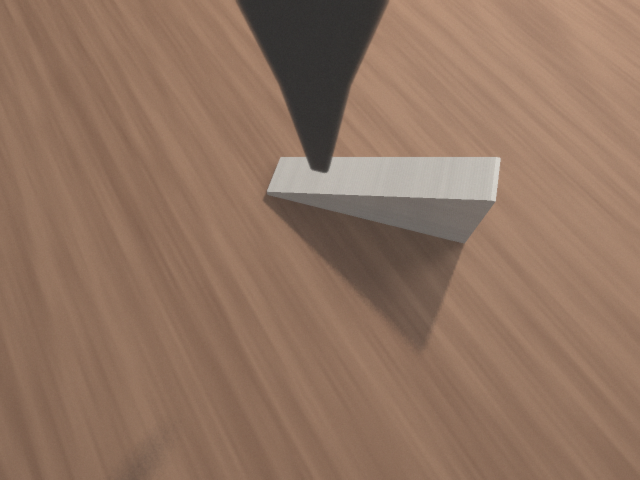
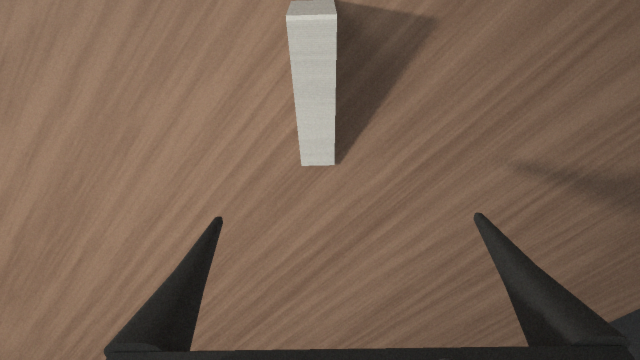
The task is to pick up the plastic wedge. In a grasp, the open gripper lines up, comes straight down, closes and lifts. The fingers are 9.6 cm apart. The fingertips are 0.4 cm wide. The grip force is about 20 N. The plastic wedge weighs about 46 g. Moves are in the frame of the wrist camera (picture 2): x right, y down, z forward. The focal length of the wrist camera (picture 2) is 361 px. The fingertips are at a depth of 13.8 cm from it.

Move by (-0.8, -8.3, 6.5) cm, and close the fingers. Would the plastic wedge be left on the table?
No

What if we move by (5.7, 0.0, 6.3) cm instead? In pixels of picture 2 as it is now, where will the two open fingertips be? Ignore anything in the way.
(356, 207) and (528, 204)
